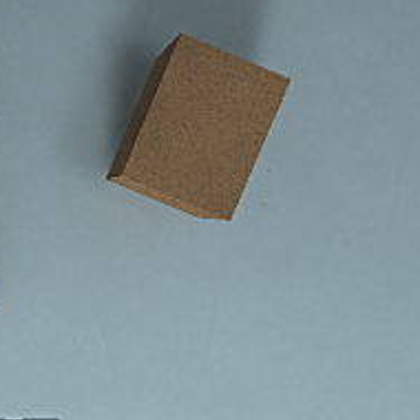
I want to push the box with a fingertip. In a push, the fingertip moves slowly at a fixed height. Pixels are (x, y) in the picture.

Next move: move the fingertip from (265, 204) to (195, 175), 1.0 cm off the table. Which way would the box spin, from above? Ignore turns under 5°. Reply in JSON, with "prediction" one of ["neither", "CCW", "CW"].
{"prediction": "CW"}
